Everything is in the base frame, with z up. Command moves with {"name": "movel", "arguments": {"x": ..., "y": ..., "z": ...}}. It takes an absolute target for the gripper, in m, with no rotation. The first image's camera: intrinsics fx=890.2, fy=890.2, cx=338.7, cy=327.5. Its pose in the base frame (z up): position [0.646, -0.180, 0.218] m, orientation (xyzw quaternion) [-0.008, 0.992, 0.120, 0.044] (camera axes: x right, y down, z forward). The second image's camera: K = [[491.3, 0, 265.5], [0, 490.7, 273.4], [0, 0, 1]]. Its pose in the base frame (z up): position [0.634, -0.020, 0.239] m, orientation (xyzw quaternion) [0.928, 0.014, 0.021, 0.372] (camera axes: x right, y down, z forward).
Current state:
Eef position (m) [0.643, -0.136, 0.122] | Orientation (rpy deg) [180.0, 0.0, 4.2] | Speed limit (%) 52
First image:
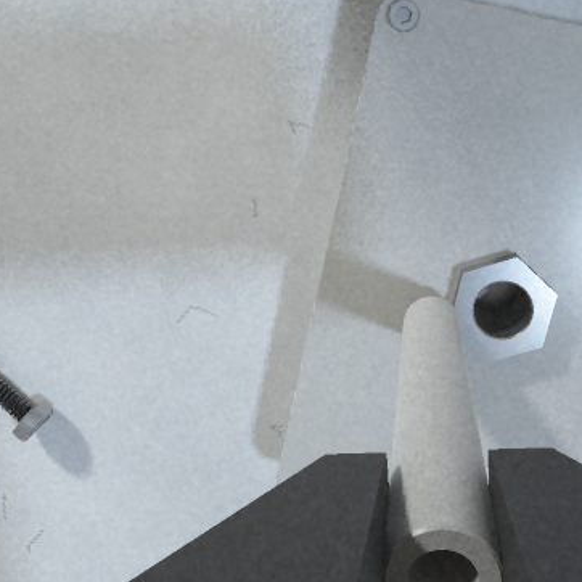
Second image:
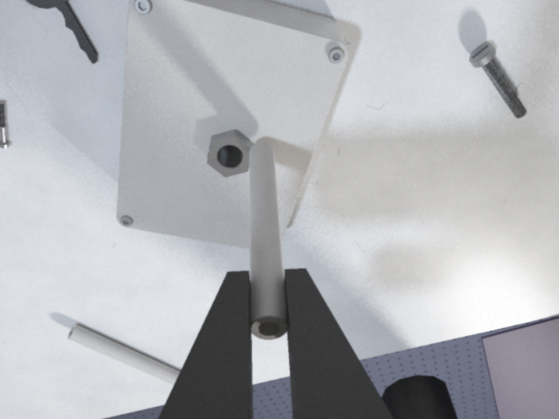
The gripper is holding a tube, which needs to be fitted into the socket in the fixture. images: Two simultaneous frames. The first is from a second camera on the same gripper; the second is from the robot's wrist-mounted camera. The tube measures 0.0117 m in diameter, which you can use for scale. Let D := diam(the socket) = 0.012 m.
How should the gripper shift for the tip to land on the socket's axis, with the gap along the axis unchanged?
{"name": "movel", "arguments": {"x": 0.628, "y": -0.139, "z": 0.122}}
